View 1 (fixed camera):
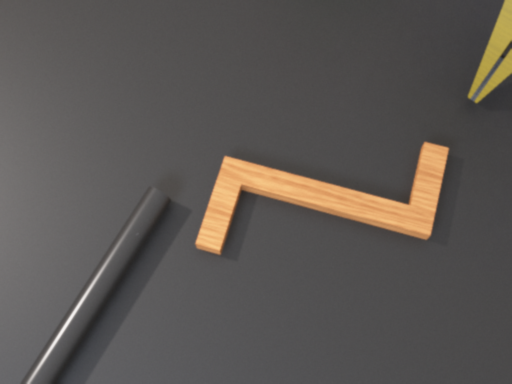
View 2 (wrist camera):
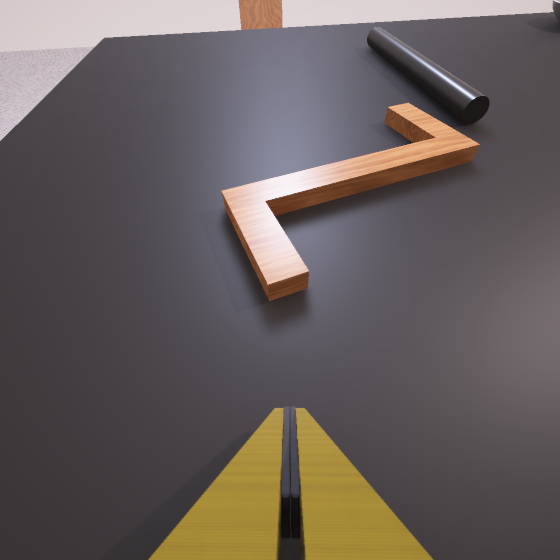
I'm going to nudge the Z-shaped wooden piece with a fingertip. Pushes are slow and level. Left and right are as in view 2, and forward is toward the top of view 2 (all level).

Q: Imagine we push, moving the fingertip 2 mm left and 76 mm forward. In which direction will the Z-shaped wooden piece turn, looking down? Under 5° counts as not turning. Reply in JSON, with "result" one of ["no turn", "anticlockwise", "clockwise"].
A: {"result": "clockwise"}
